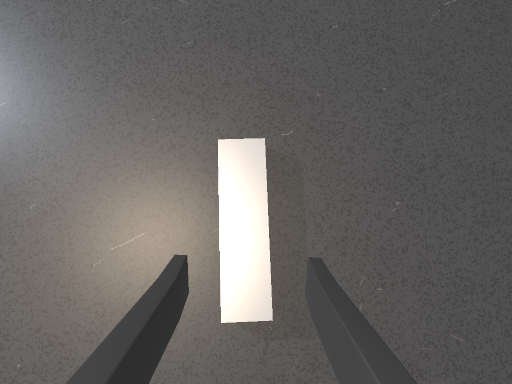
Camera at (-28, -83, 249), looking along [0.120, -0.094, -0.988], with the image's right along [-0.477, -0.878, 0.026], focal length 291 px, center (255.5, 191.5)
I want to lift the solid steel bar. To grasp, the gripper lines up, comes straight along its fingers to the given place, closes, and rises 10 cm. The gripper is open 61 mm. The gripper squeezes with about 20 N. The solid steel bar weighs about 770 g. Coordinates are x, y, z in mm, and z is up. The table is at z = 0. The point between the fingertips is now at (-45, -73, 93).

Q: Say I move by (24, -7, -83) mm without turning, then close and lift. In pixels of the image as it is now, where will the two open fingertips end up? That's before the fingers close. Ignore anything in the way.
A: (203, 230) and (278, 232)

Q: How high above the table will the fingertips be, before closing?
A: 10 mm

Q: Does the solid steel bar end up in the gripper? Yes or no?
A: Yes

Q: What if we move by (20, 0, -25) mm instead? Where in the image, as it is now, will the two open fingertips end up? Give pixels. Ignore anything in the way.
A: (181, 238) and (281, 240)

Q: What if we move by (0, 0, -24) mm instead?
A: (196, 269) and (298, 271)

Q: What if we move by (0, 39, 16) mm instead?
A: (101, 322) and (238, 324)
